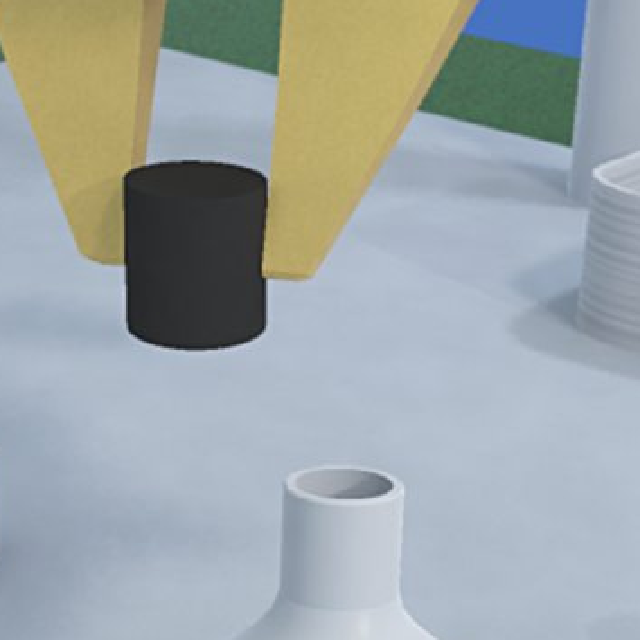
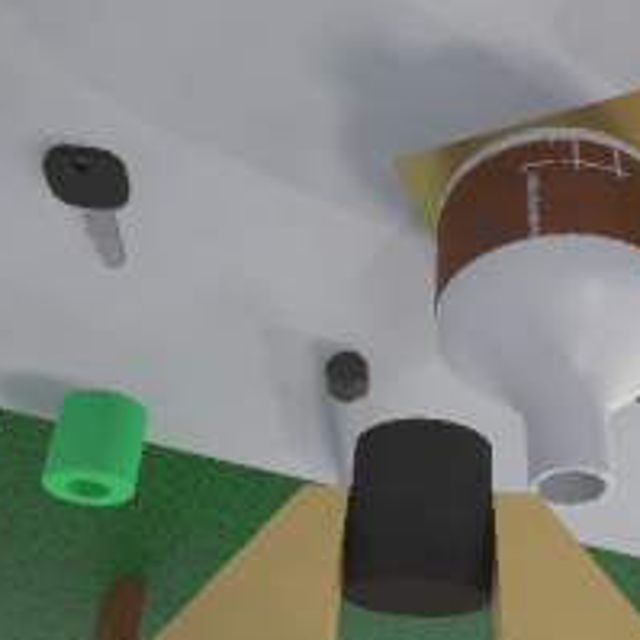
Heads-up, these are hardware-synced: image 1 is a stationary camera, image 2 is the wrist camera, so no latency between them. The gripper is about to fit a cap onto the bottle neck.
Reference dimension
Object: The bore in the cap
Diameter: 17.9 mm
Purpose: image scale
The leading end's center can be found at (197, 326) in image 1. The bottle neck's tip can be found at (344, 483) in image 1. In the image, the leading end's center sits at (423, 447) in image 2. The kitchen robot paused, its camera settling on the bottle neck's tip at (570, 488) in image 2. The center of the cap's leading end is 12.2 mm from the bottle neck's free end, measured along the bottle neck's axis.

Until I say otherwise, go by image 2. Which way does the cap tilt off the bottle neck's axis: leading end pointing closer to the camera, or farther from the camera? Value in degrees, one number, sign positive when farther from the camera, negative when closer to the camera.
-7
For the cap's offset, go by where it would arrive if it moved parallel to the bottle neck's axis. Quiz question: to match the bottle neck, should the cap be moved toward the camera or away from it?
Away from it
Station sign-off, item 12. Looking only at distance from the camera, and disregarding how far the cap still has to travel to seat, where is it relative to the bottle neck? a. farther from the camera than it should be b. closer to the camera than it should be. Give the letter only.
b
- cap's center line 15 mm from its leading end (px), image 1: (196, 233)
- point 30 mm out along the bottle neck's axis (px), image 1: (354, 269)
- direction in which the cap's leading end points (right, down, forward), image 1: [-0.07, 0.93, 0.37]
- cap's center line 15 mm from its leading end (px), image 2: (419, 540)
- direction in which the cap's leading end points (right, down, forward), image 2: [0.04, -0.86, 0.51]
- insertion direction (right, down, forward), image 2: [0.04, -0.79, 0.61]
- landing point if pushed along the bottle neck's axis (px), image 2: (426, 383)
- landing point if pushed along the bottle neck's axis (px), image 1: (195, 403)
